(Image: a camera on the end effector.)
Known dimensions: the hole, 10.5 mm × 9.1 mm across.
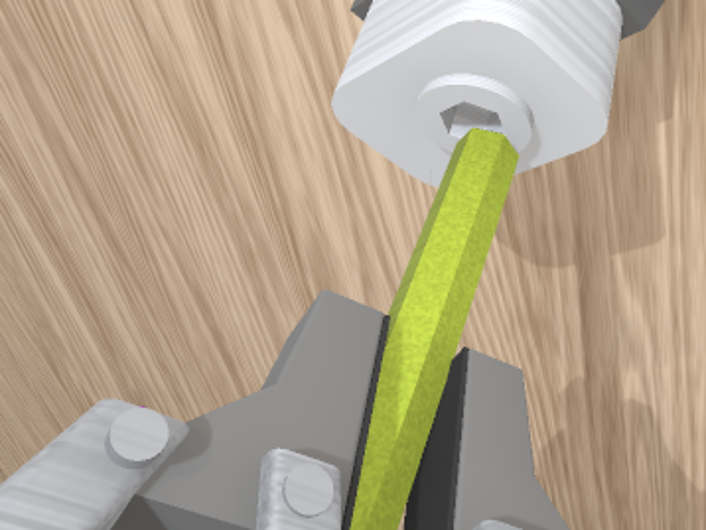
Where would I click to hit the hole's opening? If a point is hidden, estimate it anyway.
[472, 124]

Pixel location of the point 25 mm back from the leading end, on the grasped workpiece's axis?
[437, 288]

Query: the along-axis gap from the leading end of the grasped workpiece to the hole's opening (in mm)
2

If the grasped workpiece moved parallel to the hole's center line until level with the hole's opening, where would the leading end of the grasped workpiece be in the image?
[491, 138]

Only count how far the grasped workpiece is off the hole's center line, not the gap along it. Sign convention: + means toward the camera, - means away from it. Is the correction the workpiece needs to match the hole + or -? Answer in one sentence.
The correction is +.

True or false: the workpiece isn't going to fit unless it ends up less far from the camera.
True

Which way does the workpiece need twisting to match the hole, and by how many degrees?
Clockwise, 17°

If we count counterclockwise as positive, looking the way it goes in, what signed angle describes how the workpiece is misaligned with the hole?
17°

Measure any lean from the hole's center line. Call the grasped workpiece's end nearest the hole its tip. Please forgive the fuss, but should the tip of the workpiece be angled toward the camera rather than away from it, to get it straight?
Yes
